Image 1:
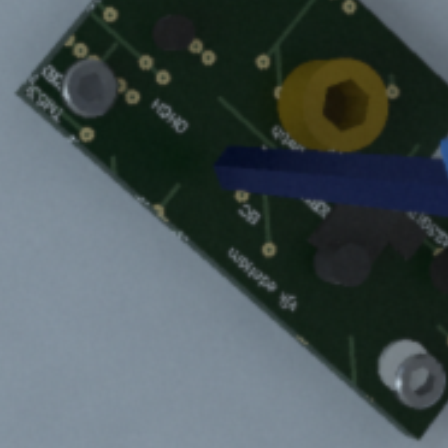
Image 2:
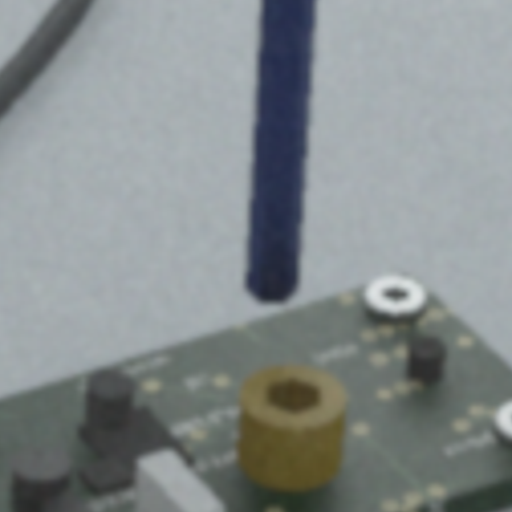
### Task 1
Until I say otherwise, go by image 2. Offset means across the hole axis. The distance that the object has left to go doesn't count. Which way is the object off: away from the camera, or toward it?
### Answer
away
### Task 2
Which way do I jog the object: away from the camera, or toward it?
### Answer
toward
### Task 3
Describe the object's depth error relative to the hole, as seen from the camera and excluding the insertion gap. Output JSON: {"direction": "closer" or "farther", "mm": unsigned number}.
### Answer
{"direction": "farther", "mm": 16.1}
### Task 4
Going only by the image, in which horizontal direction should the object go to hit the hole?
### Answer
Rightward
